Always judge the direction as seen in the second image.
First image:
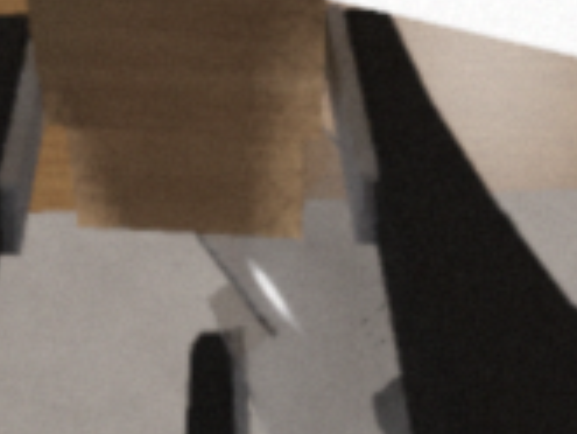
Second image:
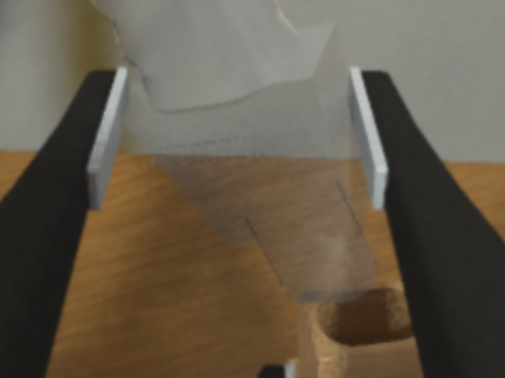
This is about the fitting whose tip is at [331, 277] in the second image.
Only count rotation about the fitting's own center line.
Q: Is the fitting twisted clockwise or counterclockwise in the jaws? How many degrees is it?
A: 22° clockwise

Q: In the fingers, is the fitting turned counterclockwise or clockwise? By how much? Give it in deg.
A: 22° clockwise
